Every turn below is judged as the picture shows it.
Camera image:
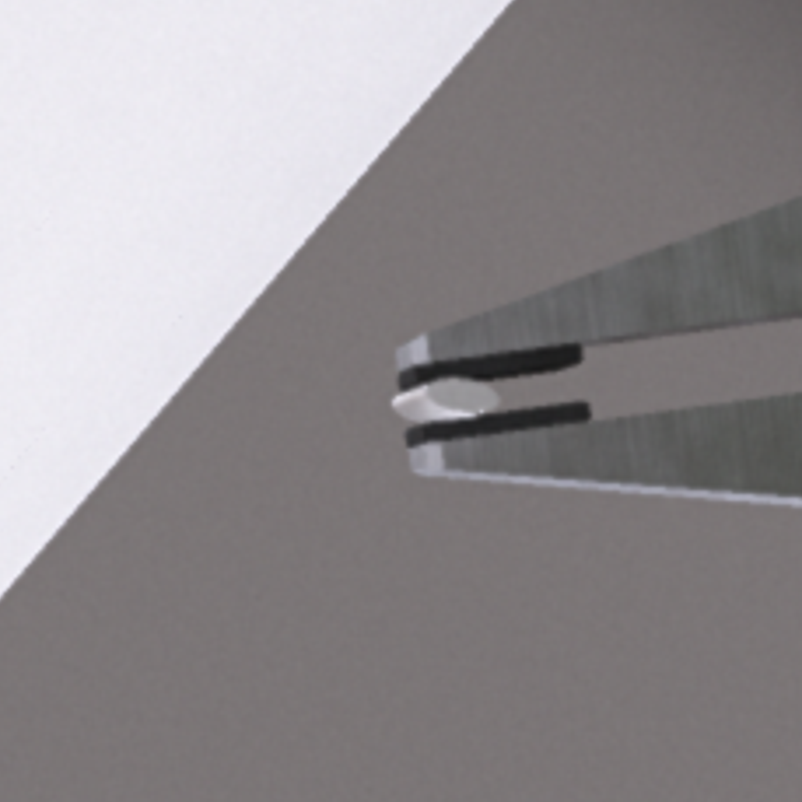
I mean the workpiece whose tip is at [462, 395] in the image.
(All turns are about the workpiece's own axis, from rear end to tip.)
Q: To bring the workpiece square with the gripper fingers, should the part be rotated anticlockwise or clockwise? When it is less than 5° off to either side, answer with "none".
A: Anticlockwise

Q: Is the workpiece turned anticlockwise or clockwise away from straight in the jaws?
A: Clockwise
